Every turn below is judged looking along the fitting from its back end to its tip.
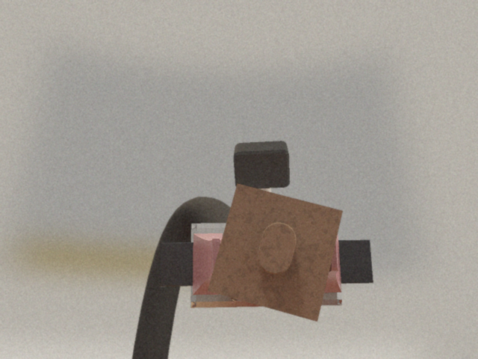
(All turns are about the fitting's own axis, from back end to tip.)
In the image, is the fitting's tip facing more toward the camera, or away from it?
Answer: toward
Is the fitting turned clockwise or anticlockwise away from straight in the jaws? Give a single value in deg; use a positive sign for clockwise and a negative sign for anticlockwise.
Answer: -16
